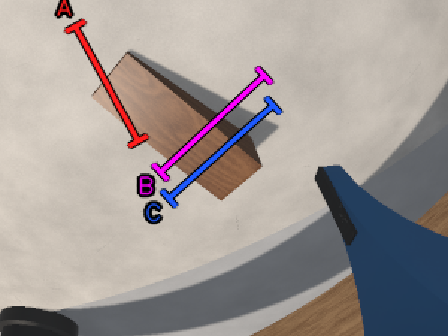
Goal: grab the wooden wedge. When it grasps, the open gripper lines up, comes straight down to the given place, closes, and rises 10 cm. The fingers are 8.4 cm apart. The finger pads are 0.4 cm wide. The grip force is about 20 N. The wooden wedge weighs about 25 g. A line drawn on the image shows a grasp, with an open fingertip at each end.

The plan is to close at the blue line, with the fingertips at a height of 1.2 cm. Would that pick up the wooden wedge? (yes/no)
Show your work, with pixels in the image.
Open fingertips: (168, 198) and (273, 105)
Way in: clear.
The fingers overlap it by 1.1 cm from their tips.
Width at the pads: 3.1 cm
Once gripped, the pads press on it head-on.
Weight: about 25 g
Center of mass: (194, 137), 1.7 cm horizontally from the middle of where it's gripped
The pads can hold that.
Answer: yes
